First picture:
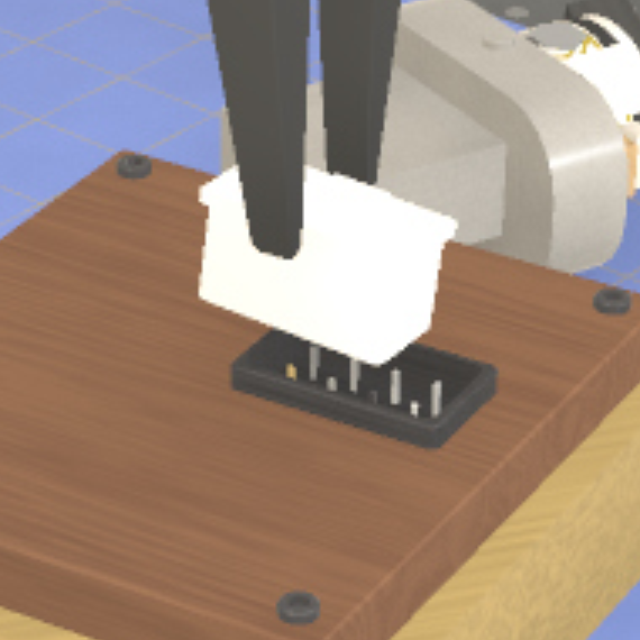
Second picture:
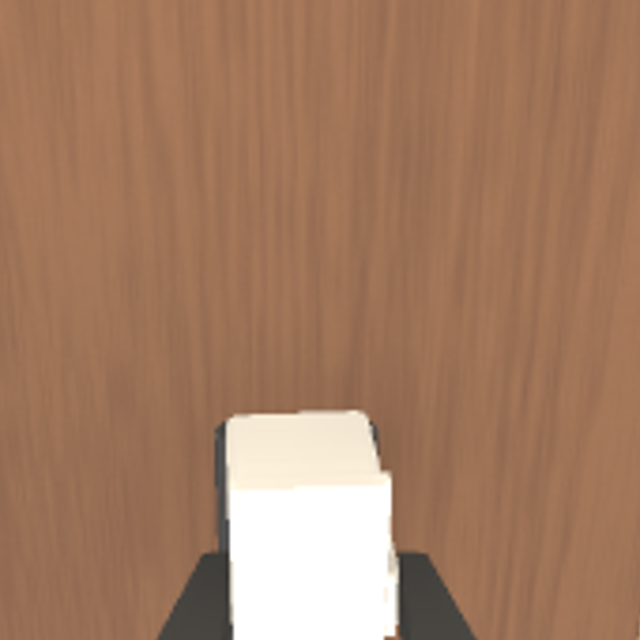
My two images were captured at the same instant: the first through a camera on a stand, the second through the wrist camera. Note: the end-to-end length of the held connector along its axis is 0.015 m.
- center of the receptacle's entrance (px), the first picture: (364, 365)
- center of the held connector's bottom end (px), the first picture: (313, 312)
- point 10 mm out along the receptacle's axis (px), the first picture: (366, 296)
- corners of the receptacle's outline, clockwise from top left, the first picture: (242, 362), (300, 312), (486, 367), (431, 419)
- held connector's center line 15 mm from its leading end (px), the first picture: (329, 206)
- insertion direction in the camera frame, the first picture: [-0.01, 0.80, 0.60]
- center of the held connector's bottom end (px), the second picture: (296, 523)
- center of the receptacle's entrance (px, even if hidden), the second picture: (296, 557)
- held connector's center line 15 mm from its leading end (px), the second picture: (309, 609)
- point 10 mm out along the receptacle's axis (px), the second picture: (296, 605)
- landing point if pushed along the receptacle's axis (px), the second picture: (297, 498)
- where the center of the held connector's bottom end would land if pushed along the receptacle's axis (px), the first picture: (313, 349)
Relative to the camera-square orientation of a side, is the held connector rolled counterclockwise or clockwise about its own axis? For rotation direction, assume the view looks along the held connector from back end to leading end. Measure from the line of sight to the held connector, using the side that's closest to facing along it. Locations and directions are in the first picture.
clockwise
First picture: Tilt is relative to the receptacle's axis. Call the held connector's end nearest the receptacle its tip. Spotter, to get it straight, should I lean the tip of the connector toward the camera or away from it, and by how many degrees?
Away from the camera, 2°
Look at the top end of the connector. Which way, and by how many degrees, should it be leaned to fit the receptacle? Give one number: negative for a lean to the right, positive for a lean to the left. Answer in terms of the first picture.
+6°
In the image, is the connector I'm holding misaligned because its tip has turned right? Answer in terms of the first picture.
No
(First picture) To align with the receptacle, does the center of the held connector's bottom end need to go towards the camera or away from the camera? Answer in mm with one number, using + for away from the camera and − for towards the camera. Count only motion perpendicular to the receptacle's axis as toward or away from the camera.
-3.6
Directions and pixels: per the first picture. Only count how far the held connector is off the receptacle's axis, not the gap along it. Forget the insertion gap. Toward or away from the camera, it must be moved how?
Toward the camera
